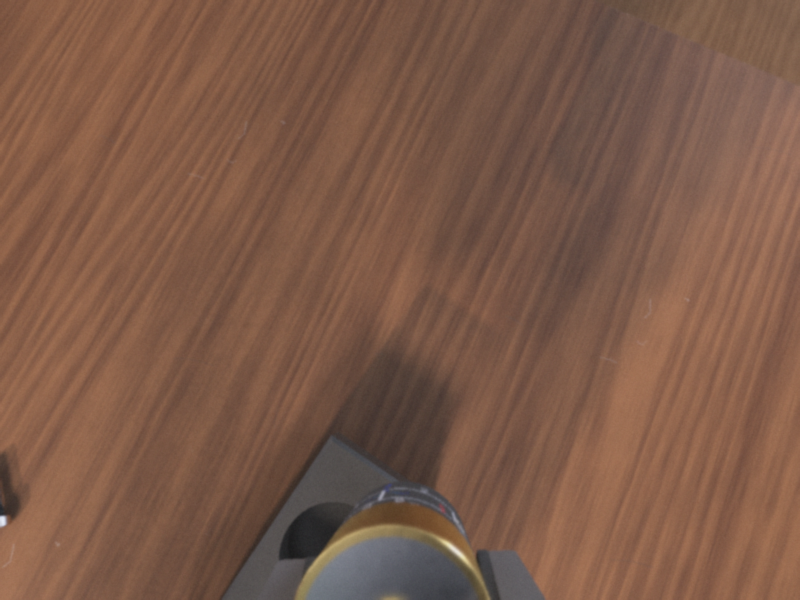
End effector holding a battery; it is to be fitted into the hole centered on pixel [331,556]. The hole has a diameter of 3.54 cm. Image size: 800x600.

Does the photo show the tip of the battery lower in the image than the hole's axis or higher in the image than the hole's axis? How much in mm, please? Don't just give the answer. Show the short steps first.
Tip at [404, 547], hole at [331, 556]
Gap along the axis ≈ 48.3 mm
Pushed straight in, it lands at [397, 514]
Its miss has a component of 41.5 px toward the top of the picture
Scale that way ≈ 3.13 px/mm
Offset = 41.5 / 3.13 = 13.3 mm
=> Higher, 13.3 mm
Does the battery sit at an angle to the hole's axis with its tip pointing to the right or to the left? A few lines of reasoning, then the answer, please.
Tip at [404, 547]
30 mm back along its center line: [399, 580]
If it were straight, that would be at [410, 579]
The difference has a component of 11.5 px to the left
At about 4.77 px/mm, that's 11.5 / 4.77 = 2.4 mm
Its rear end leans asin(2.4 / 30) = 5° that way, so its tip points to the right
=> Right
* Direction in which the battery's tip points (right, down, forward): [0.04, 0.19, 0.98]
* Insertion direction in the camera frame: [-0.04, 0.19, 0.98]
